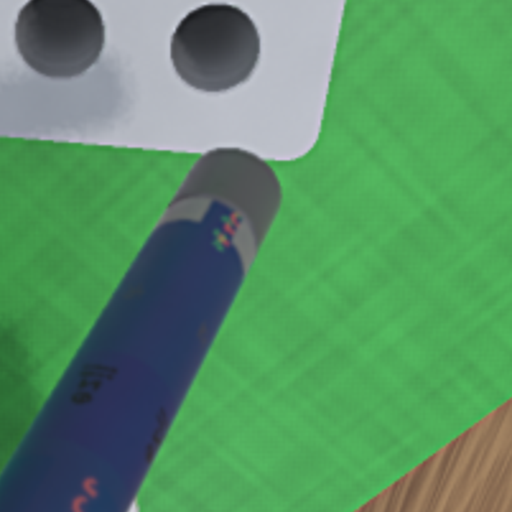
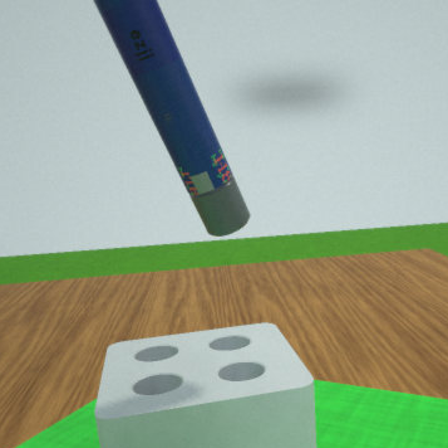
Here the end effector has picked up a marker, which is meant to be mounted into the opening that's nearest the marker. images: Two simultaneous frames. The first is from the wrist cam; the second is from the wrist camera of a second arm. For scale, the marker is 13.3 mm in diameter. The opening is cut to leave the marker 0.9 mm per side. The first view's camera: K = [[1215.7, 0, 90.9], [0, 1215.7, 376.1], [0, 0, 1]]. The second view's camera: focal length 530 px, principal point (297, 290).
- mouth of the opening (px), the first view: (215, 49)
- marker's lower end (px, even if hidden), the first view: (236, 186)
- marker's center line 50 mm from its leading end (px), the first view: (103, 424)
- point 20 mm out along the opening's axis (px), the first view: (226, 88)
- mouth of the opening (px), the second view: (241, 370)
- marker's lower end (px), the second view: (230, 225)
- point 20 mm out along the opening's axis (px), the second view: (236, 310)
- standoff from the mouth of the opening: 47.1 mm
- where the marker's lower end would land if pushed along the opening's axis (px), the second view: (242, 376)
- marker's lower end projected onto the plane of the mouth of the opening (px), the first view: (208, 76)
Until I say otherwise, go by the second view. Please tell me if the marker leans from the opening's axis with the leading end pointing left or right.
right
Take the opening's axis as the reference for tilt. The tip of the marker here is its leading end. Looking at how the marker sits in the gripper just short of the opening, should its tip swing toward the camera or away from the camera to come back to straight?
Its tip should swing 15° toward the camera.
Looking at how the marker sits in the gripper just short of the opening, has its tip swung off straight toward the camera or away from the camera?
Its tip has swung 15° away from the camera.
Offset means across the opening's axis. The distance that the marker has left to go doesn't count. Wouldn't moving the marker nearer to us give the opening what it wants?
No
